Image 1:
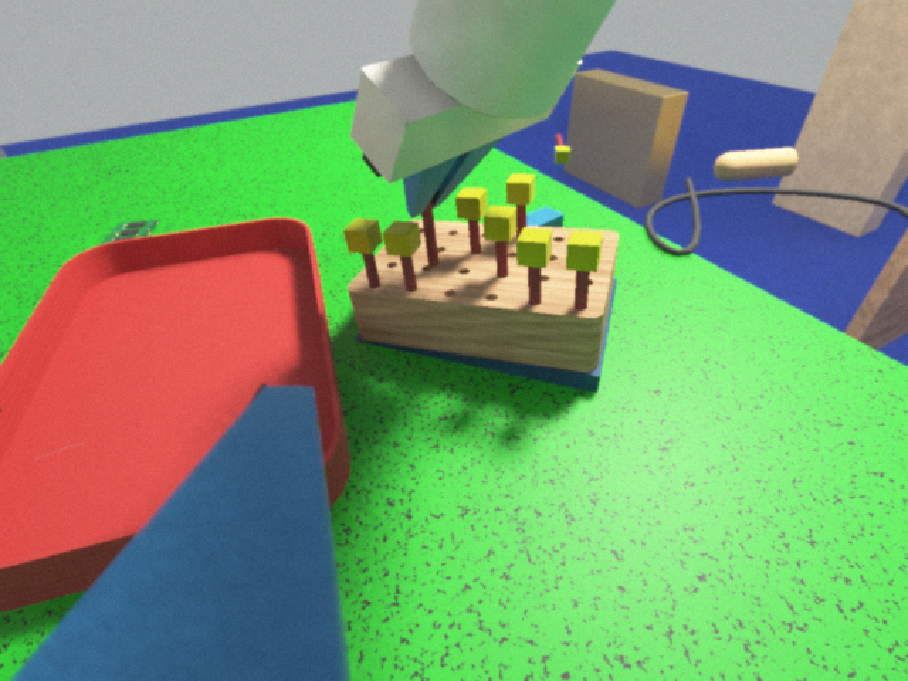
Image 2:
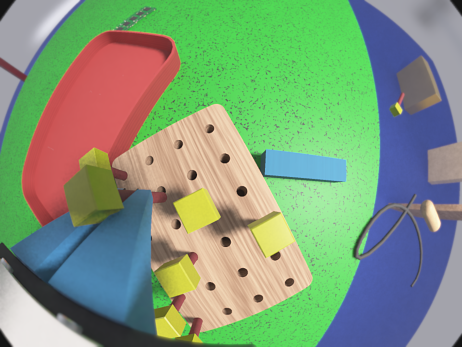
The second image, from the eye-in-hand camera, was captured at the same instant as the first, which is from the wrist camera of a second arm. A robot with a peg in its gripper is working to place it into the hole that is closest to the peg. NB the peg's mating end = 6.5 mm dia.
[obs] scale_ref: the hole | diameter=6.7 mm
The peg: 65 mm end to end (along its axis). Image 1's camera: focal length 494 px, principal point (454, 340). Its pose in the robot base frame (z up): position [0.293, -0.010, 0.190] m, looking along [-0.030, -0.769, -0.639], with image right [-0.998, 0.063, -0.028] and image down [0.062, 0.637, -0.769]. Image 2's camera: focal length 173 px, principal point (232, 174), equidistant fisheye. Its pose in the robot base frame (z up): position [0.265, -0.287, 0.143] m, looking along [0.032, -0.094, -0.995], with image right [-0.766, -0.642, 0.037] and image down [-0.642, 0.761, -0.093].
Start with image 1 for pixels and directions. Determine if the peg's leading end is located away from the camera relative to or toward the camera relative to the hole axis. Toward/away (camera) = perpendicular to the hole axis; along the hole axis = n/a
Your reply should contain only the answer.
Toward

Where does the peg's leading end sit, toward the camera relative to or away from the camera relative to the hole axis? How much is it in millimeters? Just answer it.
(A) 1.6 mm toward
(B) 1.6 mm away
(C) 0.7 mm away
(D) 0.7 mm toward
A

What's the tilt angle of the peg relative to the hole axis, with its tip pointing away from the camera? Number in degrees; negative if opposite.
3

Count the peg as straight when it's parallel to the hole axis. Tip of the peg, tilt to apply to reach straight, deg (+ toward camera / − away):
3°

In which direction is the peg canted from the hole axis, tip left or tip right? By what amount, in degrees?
Left, 1°
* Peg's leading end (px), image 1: (433, 264)
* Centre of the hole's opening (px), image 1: (427, 268)
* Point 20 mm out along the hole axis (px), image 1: (422, 237)
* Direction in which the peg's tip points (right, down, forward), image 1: [0.09, 0.75, 0.65]
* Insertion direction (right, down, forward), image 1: [0.10, 0.78, 0.62]
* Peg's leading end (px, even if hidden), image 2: (162, 197)
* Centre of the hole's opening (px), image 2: (161, 191)
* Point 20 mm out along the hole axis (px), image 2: (146, 188)
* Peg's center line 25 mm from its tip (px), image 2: (142, 197)
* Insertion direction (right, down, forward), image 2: [0.00, 0.16, 0.99]
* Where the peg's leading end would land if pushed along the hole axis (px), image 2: (164, 197)
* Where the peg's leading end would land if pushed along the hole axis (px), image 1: (434, 268)

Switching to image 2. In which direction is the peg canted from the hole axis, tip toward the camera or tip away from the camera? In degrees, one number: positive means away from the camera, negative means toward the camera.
-1

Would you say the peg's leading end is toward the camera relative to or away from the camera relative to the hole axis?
Toward

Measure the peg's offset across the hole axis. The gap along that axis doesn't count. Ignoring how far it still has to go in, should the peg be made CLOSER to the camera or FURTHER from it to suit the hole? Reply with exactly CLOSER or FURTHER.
FURTHER

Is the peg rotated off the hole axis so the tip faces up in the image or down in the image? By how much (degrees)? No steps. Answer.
Up, 3°
